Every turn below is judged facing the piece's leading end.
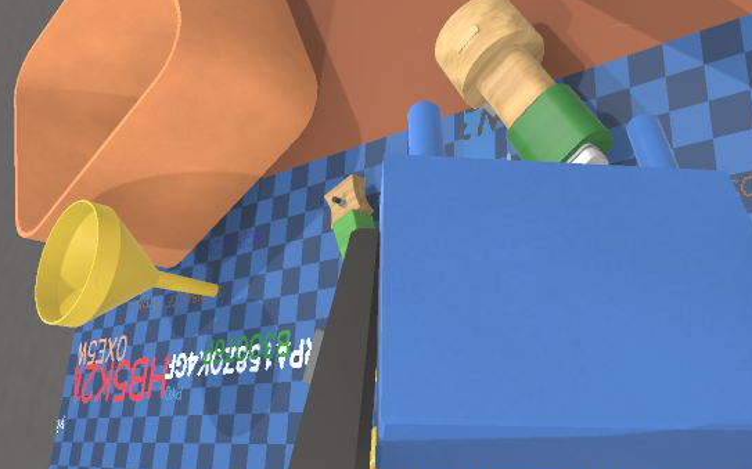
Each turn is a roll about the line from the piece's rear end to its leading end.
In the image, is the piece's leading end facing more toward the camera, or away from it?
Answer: Away
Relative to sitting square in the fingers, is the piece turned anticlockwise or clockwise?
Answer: Anticlockwise
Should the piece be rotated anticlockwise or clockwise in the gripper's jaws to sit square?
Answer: Clockwise
